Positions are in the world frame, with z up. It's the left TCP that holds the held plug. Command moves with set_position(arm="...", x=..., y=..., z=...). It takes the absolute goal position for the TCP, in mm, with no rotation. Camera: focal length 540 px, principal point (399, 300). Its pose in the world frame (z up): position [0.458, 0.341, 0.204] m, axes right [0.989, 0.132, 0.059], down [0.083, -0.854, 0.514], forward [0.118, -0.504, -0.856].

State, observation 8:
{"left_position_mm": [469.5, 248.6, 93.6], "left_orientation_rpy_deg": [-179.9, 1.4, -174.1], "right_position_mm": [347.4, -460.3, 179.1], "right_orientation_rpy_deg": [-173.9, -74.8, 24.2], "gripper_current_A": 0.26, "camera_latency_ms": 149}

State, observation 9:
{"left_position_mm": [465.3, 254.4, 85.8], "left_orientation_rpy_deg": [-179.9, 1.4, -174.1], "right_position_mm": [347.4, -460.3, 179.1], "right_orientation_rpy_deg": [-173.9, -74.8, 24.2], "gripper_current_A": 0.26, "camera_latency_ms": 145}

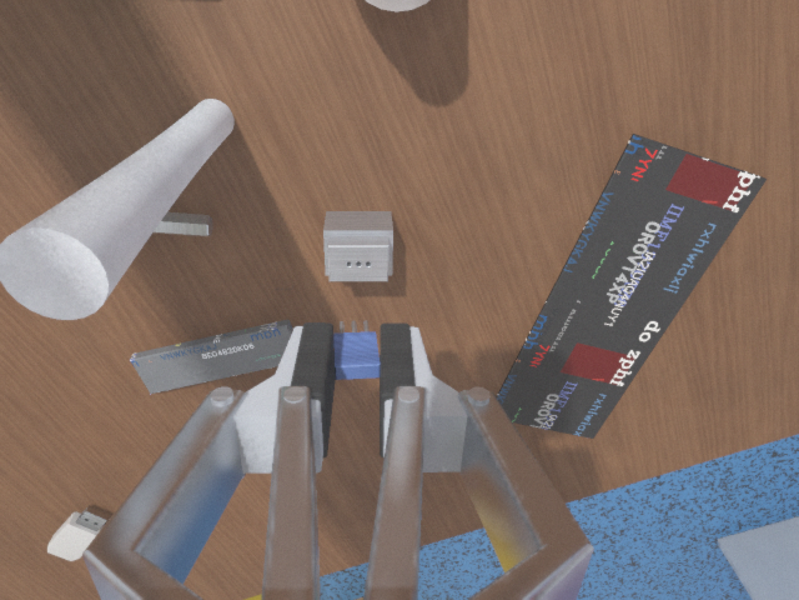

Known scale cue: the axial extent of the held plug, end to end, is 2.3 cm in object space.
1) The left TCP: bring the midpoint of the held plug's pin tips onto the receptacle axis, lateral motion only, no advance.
set_position(arm="left", x=466.8, y=251.2, z=85.8)
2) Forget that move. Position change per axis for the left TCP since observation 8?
[-4.2, 5.8, -7.8]
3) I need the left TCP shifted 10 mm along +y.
set_position(arm="left", x=465.3, y=264.4, z=85.8)
